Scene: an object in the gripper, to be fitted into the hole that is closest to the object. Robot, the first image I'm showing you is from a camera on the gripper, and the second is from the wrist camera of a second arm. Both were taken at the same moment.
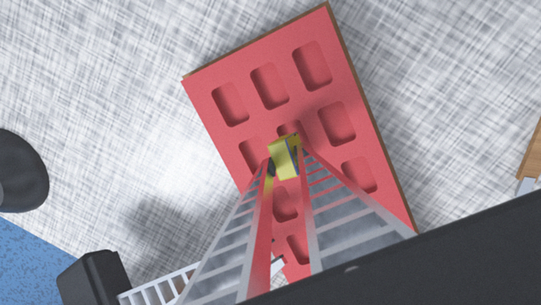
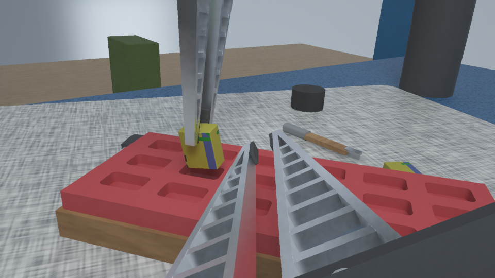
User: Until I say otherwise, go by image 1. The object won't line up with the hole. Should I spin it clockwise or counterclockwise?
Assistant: Spin it 4° counterclockwise.
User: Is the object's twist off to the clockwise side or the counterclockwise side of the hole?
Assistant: clockwise
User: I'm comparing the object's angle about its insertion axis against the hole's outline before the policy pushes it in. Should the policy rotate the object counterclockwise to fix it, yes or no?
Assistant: Yes.
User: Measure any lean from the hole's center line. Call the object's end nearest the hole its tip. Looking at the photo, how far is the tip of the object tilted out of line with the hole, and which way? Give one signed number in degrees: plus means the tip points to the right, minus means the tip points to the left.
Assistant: 11°
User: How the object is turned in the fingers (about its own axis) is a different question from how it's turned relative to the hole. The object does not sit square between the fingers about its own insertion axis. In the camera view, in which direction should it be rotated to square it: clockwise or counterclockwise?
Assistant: Counterclockwise
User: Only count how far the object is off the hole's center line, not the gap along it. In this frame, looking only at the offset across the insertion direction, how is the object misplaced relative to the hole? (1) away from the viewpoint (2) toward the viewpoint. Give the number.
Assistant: 1
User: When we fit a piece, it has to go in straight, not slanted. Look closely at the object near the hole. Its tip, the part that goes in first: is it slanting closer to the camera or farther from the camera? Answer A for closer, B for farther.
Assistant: B
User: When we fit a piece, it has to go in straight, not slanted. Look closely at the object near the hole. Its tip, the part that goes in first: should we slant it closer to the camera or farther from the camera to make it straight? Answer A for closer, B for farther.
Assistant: A
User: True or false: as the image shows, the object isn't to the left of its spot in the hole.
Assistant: True
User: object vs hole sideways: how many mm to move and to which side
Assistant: 0.9 mm, left
